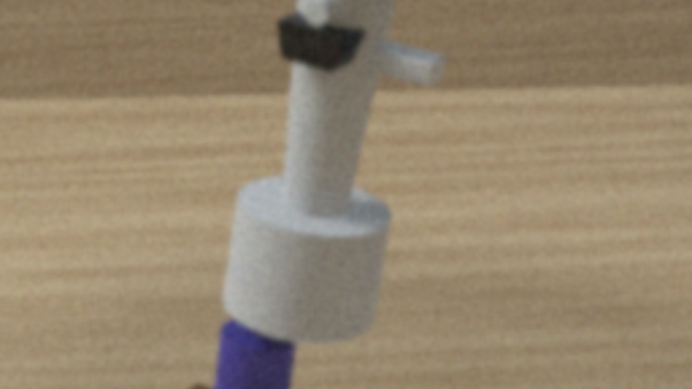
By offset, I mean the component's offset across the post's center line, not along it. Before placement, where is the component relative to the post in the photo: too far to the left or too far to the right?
It's too far to the right.
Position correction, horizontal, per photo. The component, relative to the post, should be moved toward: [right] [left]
Left
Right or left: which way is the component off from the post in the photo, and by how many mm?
Right, 3.7 mm
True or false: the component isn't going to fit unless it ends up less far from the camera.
True
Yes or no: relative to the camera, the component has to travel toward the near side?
Yes
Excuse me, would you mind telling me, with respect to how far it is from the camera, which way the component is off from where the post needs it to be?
Too far from the camera
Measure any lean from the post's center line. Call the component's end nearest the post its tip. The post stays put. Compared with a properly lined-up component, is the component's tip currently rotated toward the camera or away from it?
The tip is rotated 2° toward the camera.
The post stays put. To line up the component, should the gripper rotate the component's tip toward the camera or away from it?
Rotate the tip 2° away from the camera.
